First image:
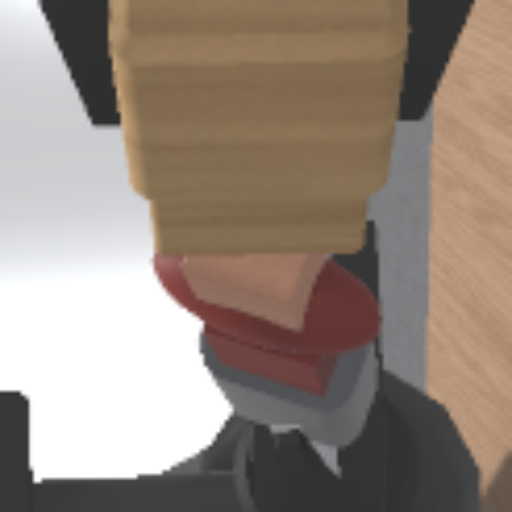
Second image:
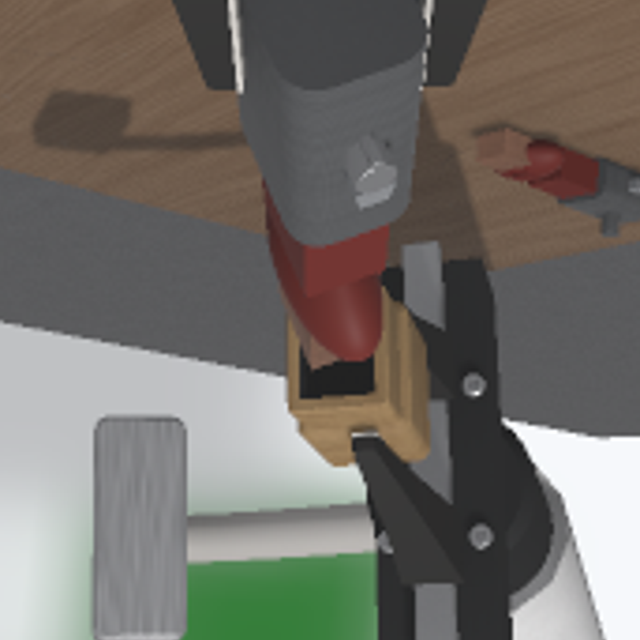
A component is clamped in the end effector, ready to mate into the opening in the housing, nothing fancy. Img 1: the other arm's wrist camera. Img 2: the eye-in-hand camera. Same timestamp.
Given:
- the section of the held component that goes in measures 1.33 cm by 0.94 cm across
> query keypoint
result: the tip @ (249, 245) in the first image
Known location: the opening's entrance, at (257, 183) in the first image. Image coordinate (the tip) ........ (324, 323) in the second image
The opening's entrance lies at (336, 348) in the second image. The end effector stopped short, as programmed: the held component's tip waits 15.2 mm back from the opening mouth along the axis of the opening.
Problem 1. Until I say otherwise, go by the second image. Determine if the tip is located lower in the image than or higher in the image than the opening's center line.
Lower
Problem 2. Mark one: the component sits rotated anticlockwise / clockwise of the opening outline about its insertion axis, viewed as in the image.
anticlockwise
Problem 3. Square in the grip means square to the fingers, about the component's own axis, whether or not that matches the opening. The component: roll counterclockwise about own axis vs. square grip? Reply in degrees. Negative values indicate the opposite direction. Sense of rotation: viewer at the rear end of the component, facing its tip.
21
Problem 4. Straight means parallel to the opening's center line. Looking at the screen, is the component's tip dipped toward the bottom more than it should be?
Yes
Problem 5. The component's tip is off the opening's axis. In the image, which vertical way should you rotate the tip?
Up
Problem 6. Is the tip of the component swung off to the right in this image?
No.
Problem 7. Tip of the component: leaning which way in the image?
Left
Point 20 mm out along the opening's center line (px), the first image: (258, 278)
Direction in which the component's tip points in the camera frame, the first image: [-0.14, -0.15, -0.98]
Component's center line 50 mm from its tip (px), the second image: (323, 146)
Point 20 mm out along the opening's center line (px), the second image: (307, 308)
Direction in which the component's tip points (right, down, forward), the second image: [0.04, 0.36, 0.93]
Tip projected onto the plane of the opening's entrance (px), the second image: (345, 352)
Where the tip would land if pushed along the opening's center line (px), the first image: (248, 170)
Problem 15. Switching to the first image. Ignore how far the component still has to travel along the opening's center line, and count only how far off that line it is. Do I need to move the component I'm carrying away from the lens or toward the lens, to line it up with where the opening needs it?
I need to move it toward the lens.
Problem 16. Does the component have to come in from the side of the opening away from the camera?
Yes
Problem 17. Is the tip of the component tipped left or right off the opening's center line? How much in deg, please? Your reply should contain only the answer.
Left, 6°
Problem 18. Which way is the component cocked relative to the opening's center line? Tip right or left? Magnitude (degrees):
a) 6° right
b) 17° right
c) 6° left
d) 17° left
c
